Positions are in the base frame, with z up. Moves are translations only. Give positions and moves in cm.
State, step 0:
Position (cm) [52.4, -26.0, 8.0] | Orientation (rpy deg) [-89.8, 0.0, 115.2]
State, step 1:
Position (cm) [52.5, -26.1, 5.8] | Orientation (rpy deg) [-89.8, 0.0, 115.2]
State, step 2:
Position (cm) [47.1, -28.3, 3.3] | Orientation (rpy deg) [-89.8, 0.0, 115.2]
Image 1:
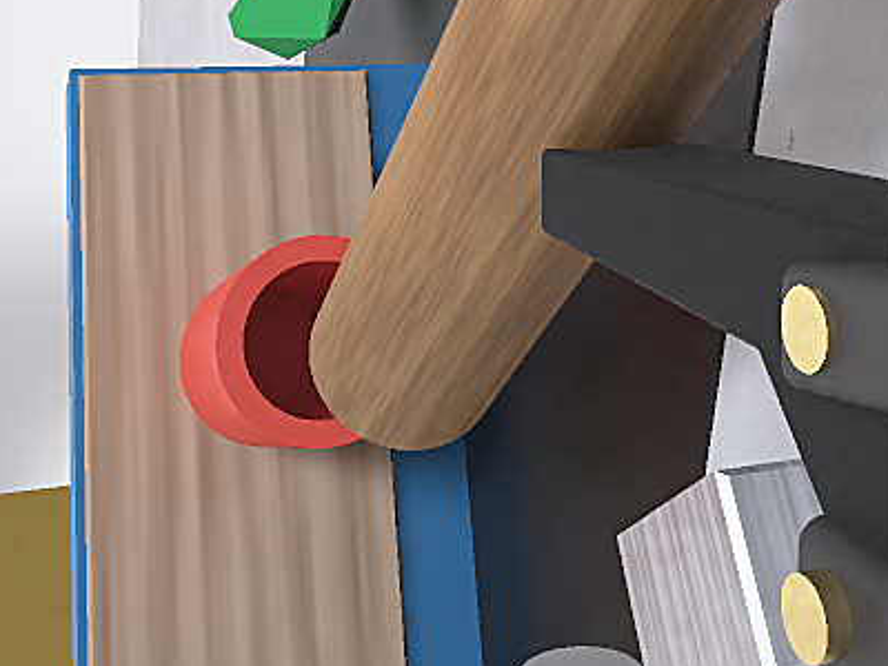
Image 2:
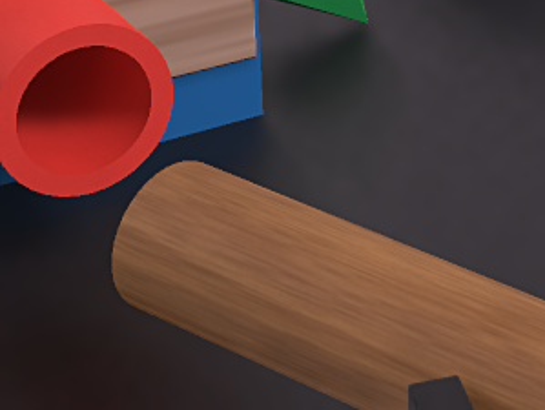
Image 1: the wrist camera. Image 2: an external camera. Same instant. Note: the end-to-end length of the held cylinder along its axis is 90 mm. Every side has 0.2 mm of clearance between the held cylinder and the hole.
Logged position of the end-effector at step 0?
[52.4, -26.0, 8.0]
